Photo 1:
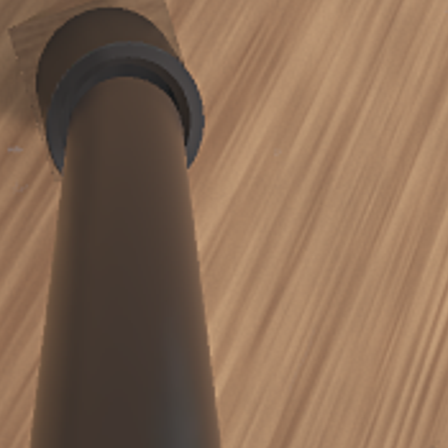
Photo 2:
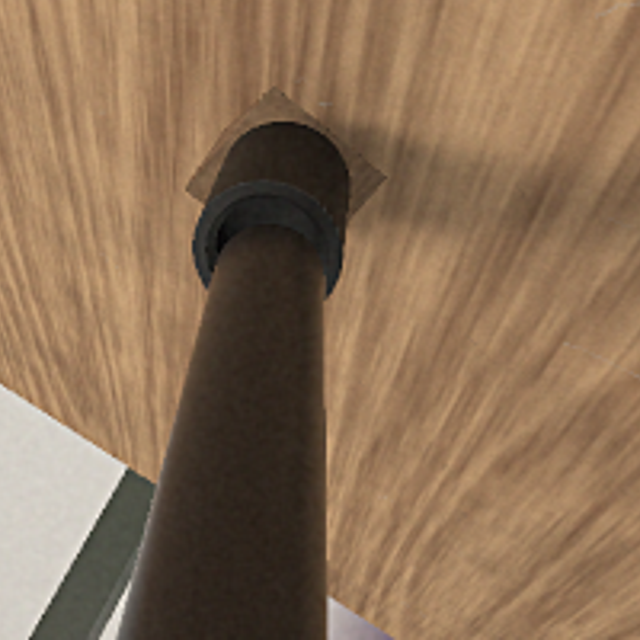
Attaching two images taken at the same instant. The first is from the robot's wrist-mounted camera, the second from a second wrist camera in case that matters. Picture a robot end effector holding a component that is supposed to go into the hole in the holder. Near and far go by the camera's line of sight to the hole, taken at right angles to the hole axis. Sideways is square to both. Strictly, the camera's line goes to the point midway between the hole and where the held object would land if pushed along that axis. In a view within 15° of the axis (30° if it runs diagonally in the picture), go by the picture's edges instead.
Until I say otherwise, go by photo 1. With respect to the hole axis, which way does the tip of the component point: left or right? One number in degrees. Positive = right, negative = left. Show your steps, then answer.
Tip at x=125, y=134
50 mm back along its center line: x=125, y=259
If it were straight, that would be at x=168, y=240
The difference has a component of 47.8 px left
At about 6.45 px/mm, that's 47.8 / 6.45 = 7.4 mm
Its back end leans asin(7.4 / 50) = 9° that way, so its tip points right
=> +9
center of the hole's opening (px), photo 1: x=125, y=123
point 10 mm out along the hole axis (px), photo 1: x=132, y=140
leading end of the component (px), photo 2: x=268, y=278
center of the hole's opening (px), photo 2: x=267, y=253
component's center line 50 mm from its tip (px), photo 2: x=249, y=432
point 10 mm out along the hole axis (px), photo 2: x=260, y=279
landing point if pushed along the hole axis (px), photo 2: x=274, y=253
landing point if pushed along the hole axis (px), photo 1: x=119, y=119
